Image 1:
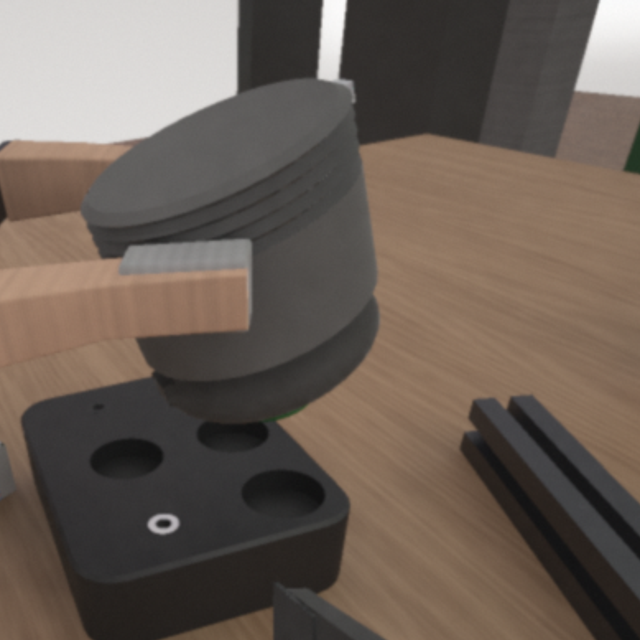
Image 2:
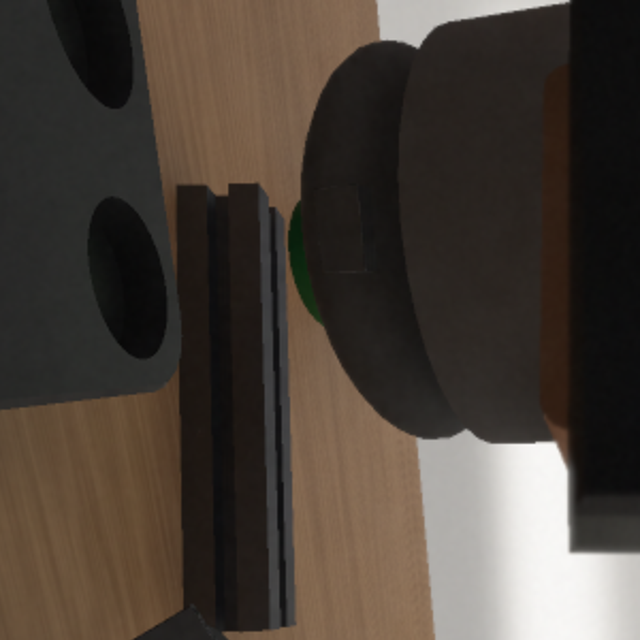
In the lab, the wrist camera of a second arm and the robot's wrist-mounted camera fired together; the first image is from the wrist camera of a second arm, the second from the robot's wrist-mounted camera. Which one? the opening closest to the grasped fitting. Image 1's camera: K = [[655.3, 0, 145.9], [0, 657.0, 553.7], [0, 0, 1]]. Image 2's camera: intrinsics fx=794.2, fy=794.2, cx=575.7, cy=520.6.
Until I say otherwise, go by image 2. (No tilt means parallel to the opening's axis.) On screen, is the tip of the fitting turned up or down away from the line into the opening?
down
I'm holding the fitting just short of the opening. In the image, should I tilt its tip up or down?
Up
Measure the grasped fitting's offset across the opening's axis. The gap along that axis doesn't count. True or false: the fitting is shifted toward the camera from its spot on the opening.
True
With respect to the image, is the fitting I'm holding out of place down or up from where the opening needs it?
up
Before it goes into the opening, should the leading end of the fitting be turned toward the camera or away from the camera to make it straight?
toward
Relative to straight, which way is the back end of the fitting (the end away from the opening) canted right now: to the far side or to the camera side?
Camera side
